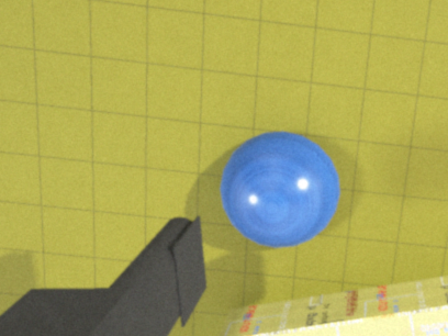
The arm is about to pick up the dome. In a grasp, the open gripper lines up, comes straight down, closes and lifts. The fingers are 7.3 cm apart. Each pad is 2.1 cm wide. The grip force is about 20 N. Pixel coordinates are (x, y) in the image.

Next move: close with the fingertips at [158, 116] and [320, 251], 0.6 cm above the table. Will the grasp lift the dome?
Yes.
